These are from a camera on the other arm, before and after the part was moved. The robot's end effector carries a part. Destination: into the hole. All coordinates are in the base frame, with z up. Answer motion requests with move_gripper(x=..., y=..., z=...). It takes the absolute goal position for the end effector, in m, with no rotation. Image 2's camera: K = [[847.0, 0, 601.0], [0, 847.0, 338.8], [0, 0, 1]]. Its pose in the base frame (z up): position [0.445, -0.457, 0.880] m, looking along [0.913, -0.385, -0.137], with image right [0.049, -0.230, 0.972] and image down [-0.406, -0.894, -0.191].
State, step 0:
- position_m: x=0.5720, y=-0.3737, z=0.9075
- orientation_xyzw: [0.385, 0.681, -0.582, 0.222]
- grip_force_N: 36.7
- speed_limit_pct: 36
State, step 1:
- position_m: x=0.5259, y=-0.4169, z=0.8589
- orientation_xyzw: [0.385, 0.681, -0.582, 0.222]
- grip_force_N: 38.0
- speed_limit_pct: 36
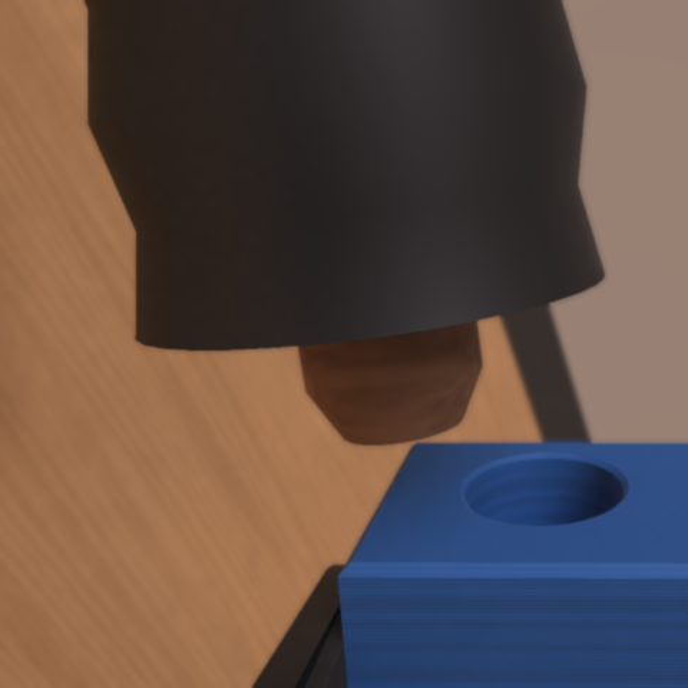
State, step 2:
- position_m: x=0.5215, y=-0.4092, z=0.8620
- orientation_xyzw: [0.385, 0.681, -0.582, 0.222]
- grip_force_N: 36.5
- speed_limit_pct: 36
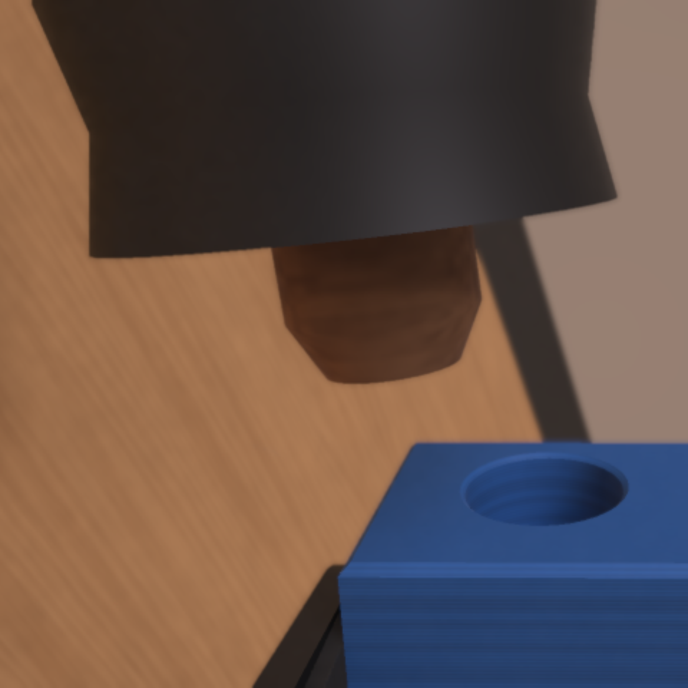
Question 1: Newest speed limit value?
36%
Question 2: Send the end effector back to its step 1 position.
move_gripper(x=0.5259, y=-0.4169, z=0.8589)
